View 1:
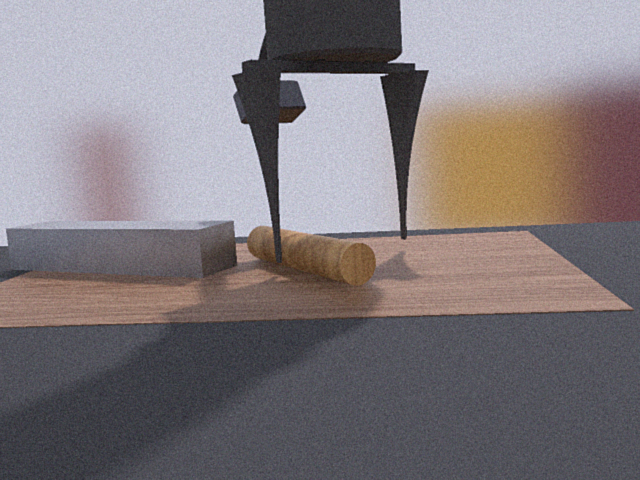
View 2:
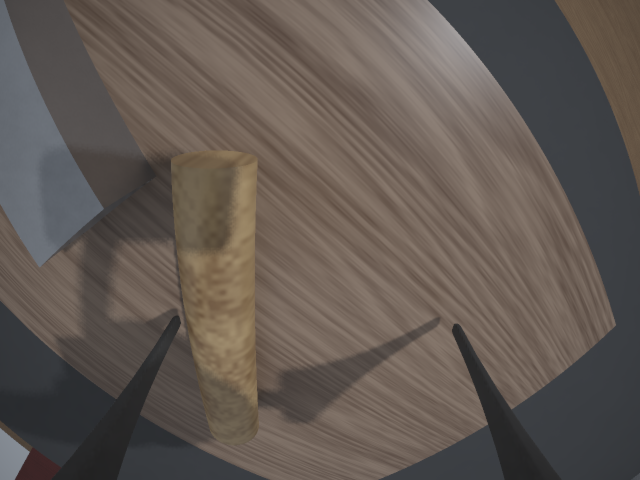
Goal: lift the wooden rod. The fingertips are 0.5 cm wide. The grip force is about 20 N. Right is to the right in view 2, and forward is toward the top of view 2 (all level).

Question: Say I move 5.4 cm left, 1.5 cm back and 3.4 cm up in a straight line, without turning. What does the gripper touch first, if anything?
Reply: Nothing
